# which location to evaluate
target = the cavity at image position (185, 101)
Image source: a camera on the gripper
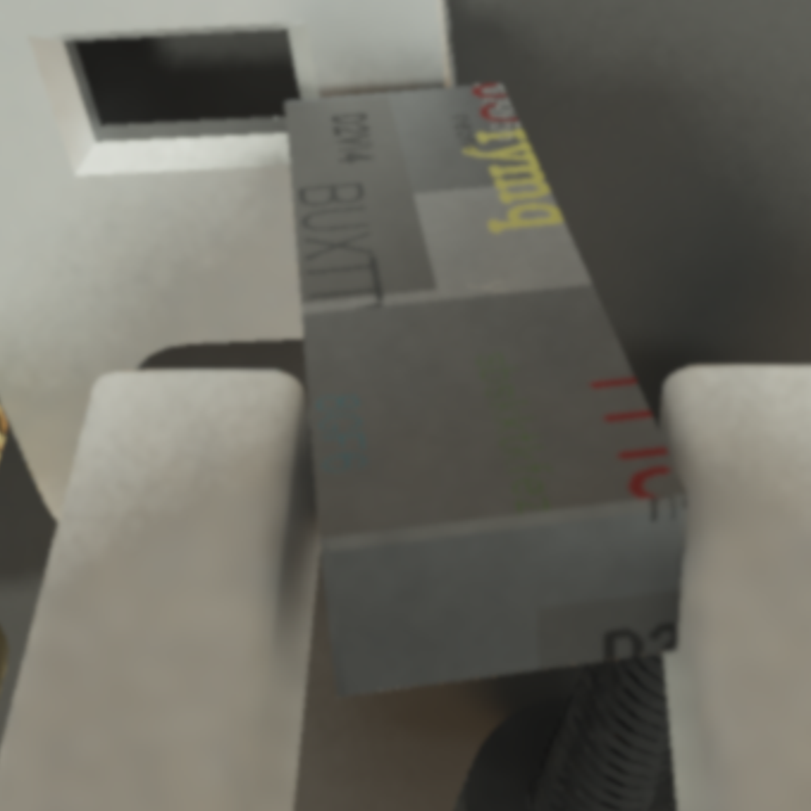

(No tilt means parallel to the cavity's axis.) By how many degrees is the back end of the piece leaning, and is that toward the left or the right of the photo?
4.9°, toward the right.
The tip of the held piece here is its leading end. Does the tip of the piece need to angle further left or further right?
Further right
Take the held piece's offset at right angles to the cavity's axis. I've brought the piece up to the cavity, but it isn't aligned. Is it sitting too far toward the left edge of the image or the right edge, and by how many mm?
The right edge, 17 mm
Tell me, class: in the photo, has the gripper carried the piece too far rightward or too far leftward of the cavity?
It has carried it too far rightward.
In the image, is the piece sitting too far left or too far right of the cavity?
Right
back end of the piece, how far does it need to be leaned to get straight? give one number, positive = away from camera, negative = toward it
+18.3°
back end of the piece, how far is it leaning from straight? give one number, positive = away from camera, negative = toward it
-18.3°
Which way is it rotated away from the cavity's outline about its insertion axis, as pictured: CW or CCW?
CW
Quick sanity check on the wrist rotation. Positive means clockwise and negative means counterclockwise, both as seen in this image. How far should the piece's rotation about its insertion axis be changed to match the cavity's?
-2.9°
